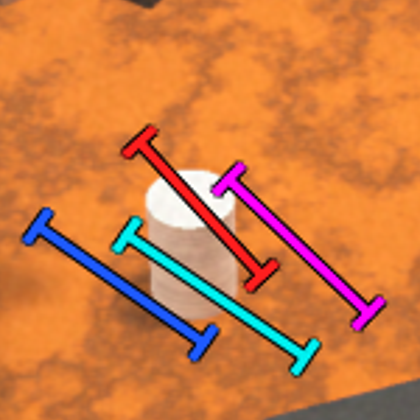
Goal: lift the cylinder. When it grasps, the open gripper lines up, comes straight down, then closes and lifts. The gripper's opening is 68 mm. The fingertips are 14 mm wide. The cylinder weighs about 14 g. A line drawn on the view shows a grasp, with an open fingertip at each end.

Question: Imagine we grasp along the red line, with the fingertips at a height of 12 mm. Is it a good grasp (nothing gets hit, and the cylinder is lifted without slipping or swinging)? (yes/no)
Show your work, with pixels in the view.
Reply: Open fingertips: [139, 142] and [261, 275]
Way in: clear.
The fingers overlap it by 22 mm from their tips.
They only catch its edge, so the first finger pushes it aside.
Answer: no
